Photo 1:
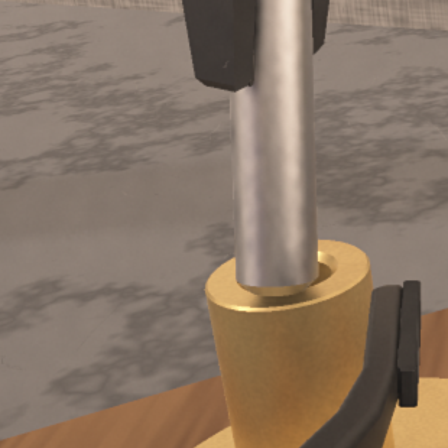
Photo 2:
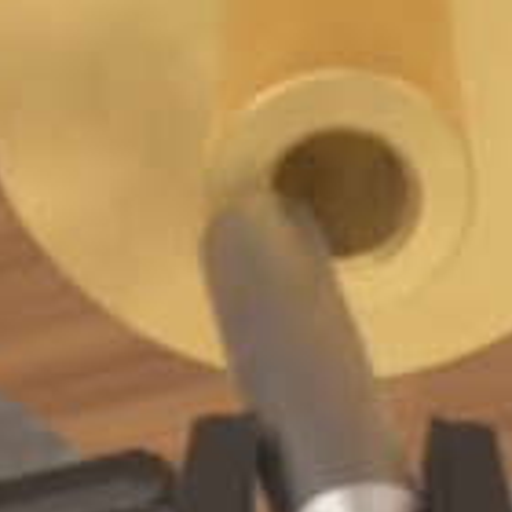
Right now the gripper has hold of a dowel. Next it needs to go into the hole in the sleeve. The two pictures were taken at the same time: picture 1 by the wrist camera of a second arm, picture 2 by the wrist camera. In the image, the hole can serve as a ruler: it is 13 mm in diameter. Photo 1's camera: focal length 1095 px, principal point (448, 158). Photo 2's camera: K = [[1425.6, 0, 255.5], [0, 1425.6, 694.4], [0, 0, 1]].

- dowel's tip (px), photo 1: (277, 289)
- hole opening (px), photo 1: (287, 271)
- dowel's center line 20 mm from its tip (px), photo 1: (273, 149)
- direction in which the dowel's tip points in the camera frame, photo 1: [0.01, 0.99, 0.13]
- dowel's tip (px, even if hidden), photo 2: (256, 239)
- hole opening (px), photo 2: (339, 204)
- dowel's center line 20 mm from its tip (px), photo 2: (299, 370)
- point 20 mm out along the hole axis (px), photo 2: (342, 333)
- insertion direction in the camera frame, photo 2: [0.03, -0.76, 0.65]
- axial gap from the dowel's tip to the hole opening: 1 mm
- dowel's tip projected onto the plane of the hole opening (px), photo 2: (256, 234)
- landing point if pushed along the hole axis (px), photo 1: (278, 295)

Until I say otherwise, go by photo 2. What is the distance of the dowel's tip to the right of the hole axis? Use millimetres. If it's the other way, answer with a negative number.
-8

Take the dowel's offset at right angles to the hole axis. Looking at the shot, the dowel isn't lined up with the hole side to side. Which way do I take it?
Right

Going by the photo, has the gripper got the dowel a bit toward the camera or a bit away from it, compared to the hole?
A bit away from the camera, 3 mm.

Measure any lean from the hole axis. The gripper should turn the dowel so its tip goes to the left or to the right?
So the tip goes to the right.

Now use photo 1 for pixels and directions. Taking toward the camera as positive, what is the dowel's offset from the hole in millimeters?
8 mm

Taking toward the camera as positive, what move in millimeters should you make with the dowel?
-8 mm

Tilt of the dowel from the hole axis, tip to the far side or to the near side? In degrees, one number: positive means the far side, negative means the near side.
-10

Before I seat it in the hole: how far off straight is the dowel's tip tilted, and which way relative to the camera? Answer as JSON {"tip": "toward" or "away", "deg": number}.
{"tip": "toward", "deg": 10}

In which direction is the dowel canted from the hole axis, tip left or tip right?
left

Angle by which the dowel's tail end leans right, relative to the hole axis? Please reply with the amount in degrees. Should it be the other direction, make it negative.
7
